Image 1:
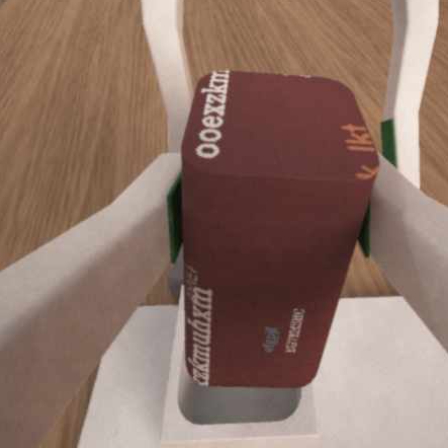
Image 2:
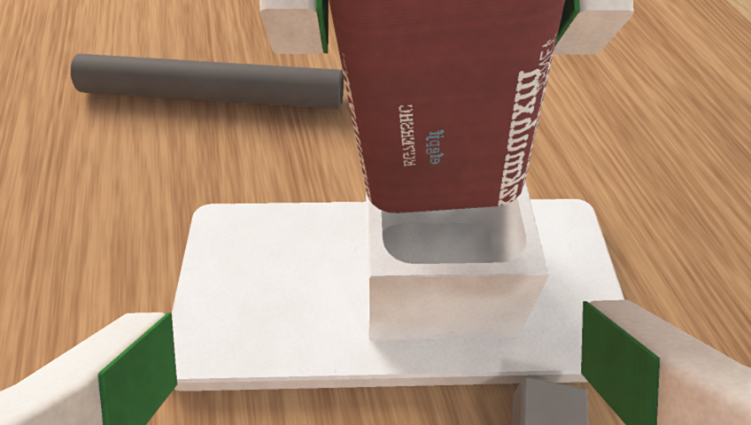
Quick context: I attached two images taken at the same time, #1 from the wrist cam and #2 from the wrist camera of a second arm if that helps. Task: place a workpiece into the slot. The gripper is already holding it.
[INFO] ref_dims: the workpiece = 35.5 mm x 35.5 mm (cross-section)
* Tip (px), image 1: [253, 316]
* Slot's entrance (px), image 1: [240, 349]
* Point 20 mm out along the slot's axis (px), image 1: [236, 319]
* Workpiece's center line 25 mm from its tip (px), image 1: [260, 260]
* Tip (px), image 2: [440, 147]
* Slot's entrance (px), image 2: [450, 204]
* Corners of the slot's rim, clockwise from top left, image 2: [378, 155], [506, 153], [532, 262], [383, 264]
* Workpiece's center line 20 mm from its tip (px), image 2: [440, 85]
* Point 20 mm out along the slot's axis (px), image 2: [460, 152]
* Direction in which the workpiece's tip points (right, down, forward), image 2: [0.10, 0.54, 0.84]
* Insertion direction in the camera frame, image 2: [-0.01, 0.61, 0.79]
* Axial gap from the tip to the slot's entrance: 2.16 cm
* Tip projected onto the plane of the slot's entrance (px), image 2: [431, 204]
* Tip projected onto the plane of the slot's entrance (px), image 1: [255, 349]
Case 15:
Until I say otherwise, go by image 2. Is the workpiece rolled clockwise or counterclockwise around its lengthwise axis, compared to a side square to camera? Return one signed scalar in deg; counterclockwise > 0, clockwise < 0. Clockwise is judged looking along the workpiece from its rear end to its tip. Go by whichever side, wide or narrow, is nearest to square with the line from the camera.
+5
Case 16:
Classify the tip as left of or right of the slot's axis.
Left
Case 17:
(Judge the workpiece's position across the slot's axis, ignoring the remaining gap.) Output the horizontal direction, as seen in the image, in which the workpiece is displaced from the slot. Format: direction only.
left
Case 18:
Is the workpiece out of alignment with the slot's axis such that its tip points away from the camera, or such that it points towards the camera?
Away
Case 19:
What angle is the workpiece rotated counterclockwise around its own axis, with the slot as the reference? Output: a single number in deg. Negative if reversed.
-1
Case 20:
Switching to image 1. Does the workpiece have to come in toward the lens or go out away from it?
out
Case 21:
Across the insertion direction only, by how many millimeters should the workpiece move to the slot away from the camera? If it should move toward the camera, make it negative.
+0.8 mm
